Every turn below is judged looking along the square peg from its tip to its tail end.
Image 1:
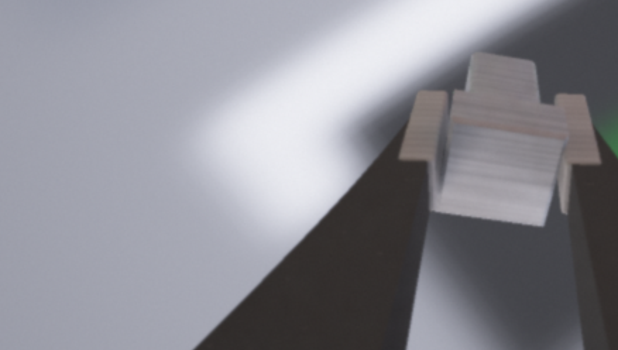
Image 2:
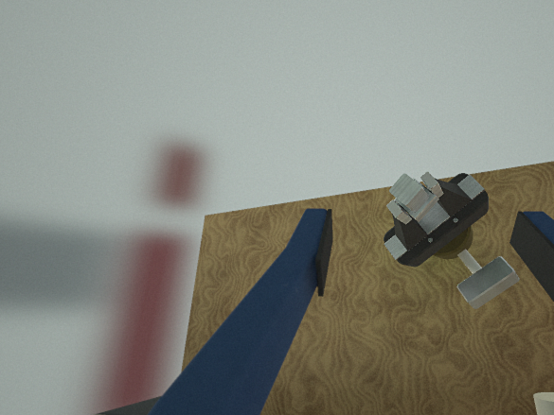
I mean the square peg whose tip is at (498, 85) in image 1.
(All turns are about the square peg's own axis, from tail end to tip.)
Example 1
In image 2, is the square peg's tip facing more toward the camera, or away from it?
toward
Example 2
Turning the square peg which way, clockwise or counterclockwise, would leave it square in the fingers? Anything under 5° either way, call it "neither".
clockwise
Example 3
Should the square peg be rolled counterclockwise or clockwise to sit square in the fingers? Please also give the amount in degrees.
9.4° clockwise
